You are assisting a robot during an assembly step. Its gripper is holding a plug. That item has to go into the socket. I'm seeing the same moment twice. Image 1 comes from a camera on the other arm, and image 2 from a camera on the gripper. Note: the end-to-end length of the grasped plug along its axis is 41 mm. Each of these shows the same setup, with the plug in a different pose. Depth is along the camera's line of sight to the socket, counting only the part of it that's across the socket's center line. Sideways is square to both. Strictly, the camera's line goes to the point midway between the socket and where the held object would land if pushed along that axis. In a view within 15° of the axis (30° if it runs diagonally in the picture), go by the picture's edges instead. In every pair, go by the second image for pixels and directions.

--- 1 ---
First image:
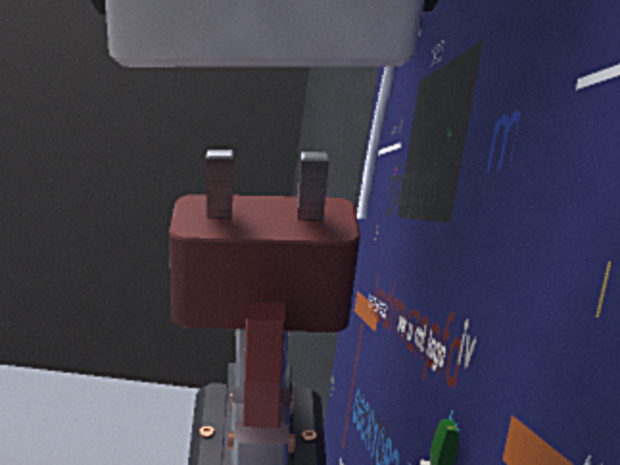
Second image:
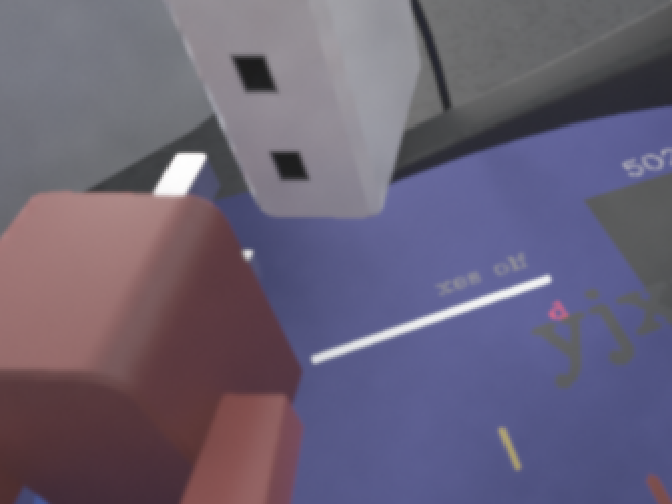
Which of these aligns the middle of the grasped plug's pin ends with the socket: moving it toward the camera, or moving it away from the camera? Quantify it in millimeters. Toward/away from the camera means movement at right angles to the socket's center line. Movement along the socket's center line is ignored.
0 mm

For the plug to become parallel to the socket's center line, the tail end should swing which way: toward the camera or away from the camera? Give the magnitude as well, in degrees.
0 degrees

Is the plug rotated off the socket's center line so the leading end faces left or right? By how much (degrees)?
0 degrees

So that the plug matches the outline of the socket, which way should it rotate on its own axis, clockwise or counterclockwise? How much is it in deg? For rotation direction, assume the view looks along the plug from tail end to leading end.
0 degrees
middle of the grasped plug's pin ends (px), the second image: (225, 217)
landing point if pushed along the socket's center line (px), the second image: (270, 121)

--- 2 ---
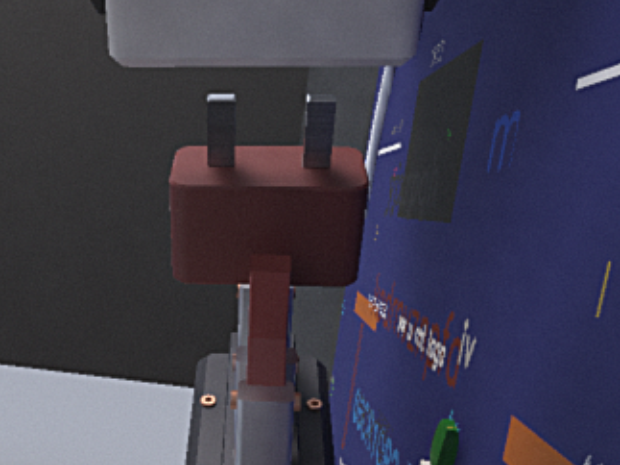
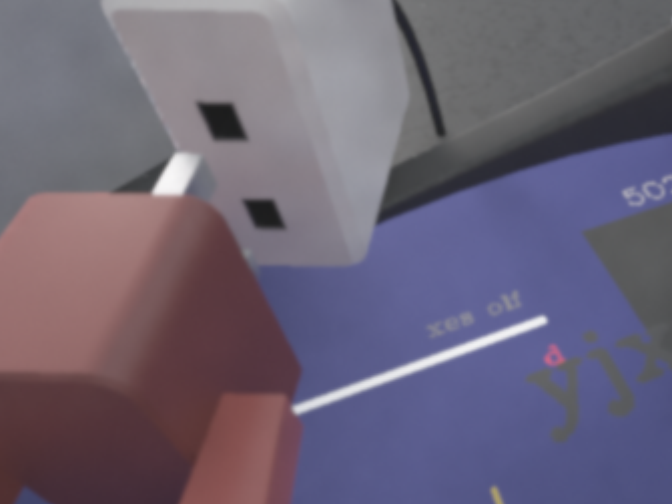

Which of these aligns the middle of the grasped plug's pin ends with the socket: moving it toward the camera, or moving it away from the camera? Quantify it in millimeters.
0 mm

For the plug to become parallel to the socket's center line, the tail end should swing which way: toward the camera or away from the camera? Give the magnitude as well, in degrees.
0 degrees

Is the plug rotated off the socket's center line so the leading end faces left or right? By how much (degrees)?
0 degrees

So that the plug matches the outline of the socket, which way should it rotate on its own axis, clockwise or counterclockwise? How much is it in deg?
0 degrees
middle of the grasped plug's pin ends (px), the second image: (223, 216)
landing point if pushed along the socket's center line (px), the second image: (245, 171)

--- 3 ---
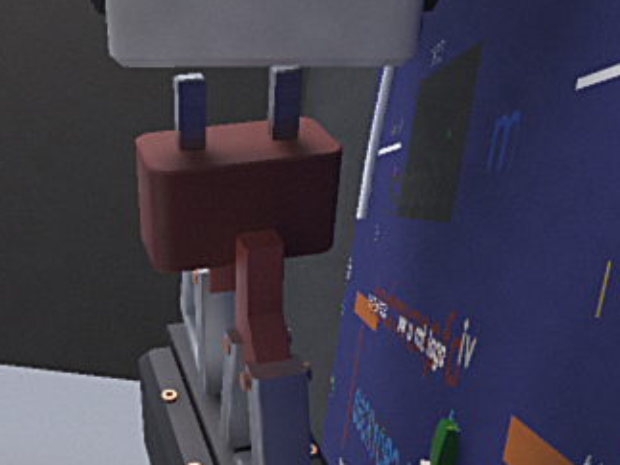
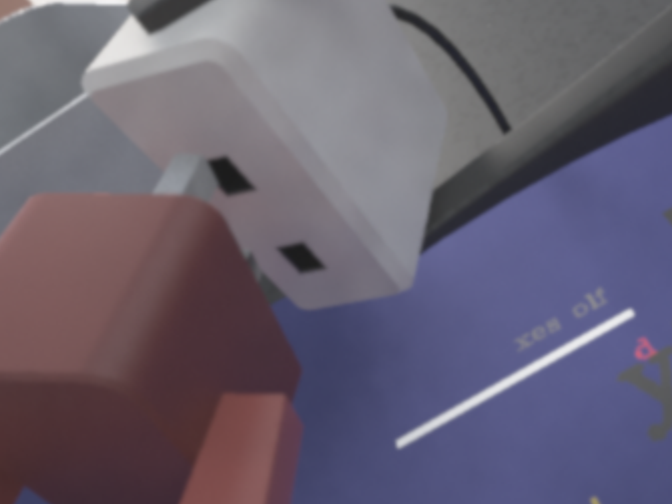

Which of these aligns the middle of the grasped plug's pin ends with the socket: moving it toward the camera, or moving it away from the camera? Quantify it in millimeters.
away, 4 mm

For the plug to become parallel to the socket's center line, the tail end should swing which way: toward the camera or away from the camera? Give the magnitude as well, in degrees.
0 degrees

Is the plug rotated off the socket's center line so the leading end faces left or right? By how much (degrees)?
0 degrees

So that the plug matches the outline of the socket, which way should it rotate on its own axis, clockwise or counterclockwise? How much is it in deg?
counterclockwise, 17 degrees
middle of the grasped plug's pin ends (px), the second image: (223, 216)
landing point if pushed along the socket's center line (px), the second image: (235, 192)

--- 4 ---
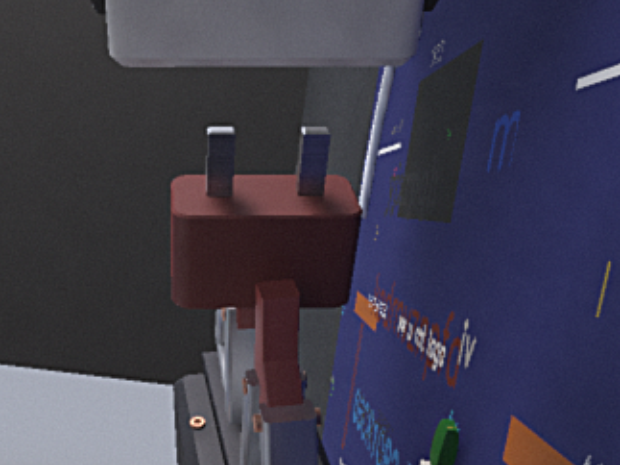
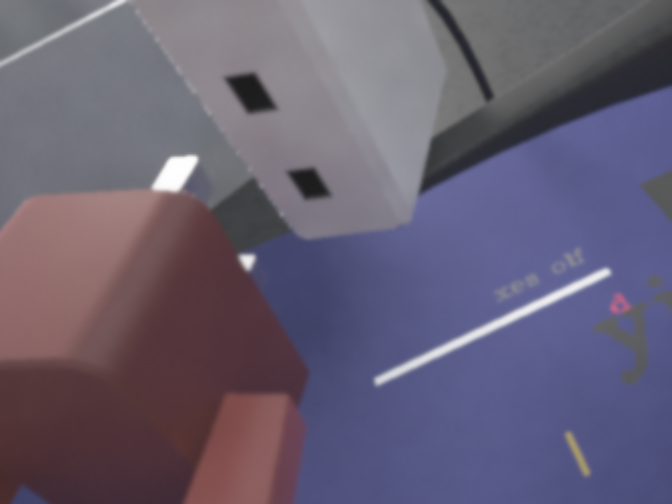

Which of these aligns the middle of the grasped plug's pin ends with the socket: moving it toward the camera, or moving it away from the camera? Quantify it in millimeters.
toward, 2 mm

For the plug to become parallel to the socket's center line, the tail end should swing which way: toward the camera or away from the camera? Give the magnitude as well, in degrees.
away, 2 degrees

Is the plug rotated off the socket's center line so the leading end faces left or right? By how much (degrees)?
right, 1 degree

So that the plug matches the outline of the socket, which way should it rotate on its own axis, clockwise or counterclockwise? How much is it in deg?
counterclockwise, 6 degrees
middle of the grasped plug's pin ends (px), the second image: (225, 221)
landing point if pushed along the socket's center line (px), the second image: (262, 143)

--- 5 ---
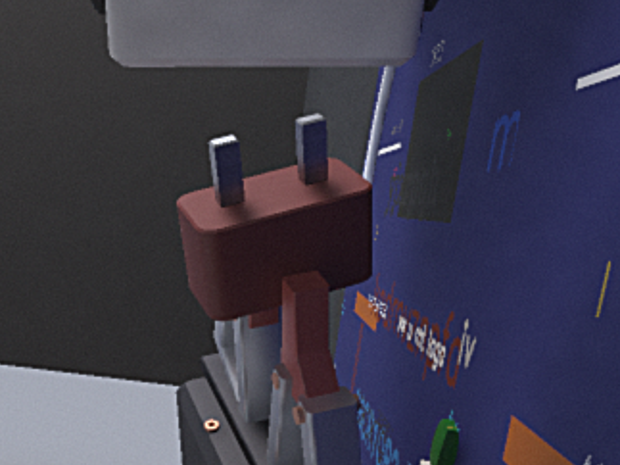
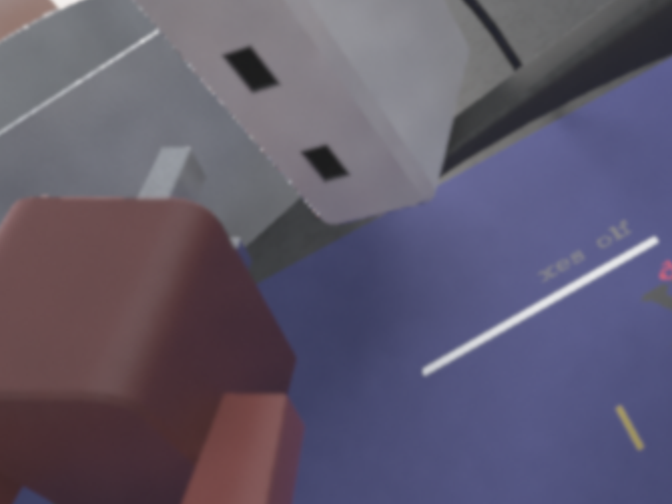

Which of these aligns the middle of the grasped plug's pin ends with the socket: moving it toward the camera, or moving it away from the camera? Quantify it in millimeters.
toward, 5 mm

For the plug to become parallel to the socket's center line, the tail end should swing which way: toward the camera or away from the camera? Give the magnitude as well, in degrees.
toward, 4 degrees

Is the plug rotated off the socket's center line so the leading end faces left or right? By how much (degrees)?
left, 6 degrees

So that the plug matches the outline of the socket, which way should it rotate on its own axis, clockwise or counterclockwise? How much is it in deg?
counterclockwise, 22 degrees
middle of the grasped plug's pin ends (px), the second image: (212, 206)
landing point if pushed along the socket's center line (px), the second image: (256, 126)
